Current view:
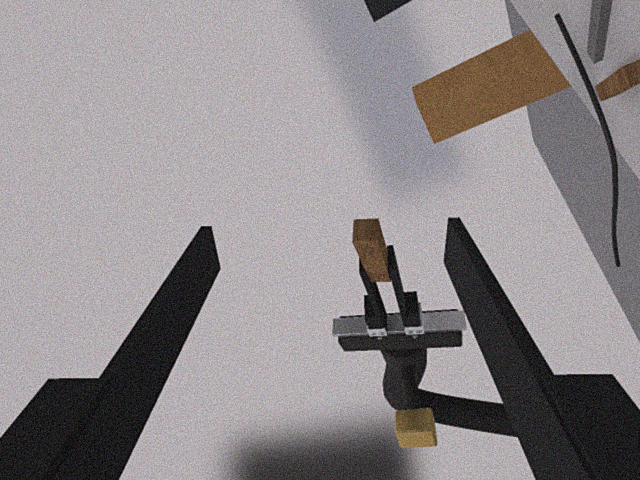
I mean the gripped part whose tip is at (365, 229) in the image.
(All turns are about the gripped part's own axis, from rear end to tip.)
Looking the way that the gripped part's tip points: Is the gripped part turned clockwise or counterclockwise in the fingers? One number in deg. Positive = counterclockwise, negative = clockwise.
+4.6
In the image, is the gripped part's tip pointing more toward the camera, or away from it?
toward
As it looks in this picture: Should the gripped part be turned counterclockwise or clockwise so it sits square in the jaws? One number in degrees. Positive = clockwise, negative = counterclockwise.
-4.6
